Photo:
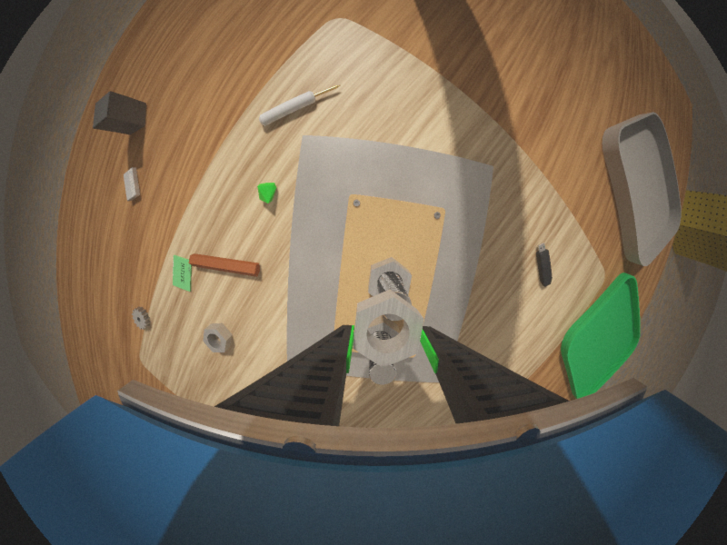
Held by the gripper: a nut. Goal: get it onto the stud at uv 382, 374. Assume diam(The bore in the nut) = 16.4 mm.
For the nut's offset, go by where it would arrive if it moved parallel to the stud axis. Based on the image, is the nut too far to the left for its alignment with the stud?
No
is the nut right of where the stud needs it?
yes
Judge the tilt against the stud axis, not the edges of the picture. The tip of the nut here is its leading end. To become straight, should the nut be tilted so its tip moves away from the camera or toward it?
It should be tilted so its tip moves toward the camera.
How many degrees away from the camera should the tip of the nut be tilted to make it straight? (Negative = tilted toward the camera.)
-6.2°
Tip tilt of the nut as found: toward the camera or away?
As found, the tip is tilted 6.2° away from the camera.
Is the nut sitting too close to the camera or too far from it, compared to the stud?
Too close
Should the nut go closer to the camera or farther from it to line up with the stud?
Farther
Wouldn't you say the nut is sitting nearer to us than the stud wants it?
Yes
